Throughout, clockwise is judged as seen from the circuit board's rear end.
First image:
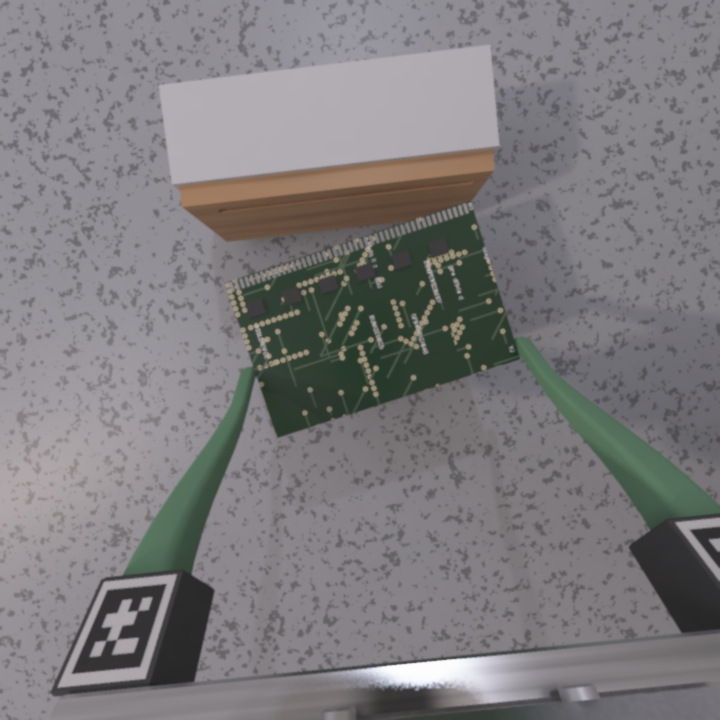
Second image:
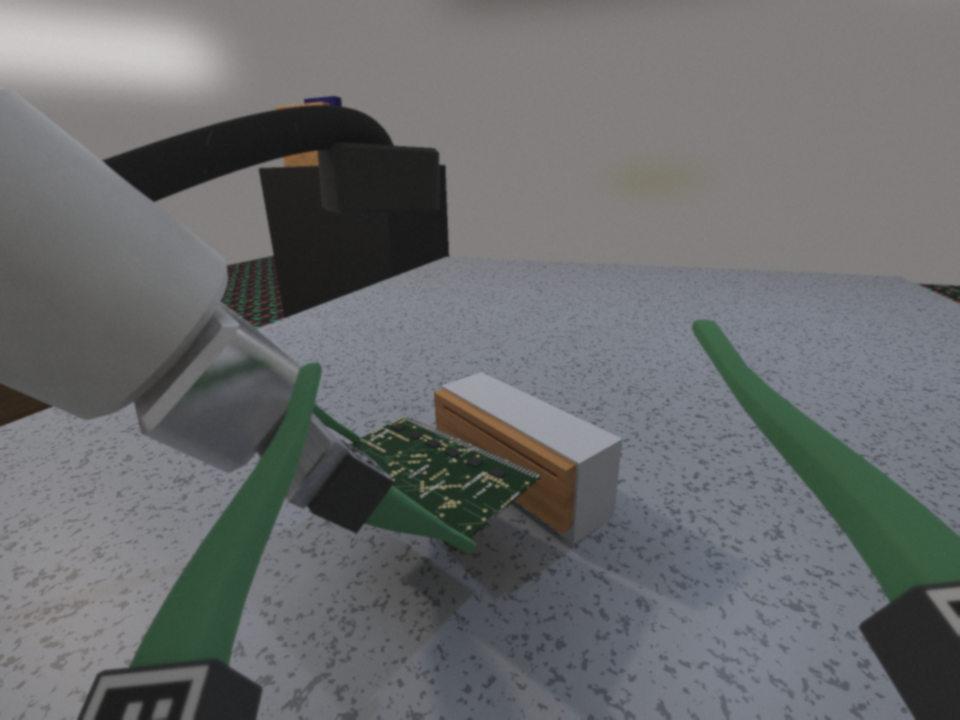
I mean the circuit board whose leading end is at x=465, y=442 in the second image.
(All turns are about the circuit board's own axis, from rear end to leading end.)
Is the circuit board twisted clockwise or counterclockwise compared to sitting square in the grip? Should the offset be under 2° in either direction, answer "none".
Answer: none
